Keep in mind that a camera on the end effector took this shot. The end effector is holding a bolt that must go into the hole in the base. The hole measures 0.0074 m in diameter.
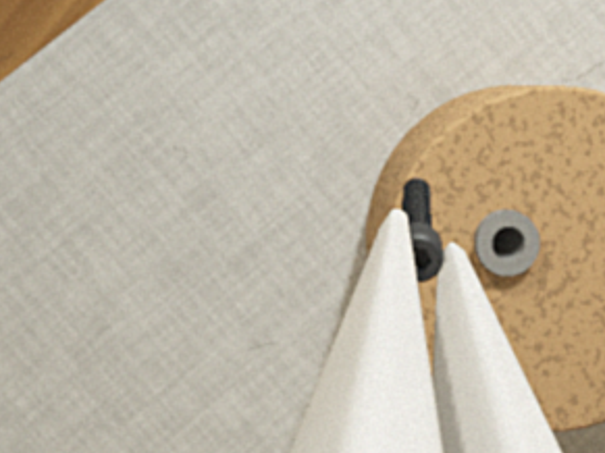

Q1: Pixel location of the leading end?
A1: x=416, y=190
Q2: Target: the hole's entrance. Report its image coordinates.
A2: x=508, y=243
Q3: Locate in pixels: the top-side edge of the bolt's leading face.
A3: x=416, y=177
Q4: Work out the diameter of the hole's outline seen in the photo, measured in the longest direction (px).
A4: 35 px
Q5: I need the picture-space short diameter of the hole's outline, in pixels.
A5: 33 px
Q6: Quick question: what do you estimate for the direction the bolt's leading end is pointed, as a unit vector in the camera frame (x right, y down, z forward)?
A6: [0.03, -0.29, 0.96]
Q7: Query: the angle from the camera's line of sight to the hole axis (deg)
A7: 17 degrees
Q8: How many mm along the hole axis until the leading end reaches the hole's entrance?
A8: 6 mm
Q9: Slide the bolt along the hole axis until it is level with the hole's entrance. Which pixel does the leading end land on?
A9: x=411, y=187
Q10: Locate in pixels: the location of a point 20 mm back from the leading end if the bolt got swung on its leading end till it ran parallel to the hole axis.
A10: x=434, y=202
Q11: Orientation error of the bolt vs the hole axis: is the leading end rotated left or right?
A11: right
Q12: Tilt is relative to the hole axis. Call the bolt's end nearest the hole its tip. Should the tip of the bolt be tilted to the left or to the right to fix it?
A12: The tip should be tilted to the left.
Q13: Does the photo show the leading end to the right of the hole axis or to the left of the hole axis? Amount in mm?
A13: left, 21 mm
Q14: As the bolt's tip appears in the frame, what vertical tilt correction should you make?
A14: Tip tilted down
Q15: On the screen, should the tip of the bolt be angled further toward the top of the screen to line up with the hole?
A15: No
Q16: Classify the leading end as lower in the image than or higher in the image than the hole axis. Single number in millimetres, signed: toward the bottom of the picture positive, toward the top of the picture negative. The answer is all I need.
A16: -12
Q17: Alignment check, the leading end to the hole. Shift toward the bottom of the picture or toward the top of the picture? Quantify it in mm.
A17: down, 12 mm
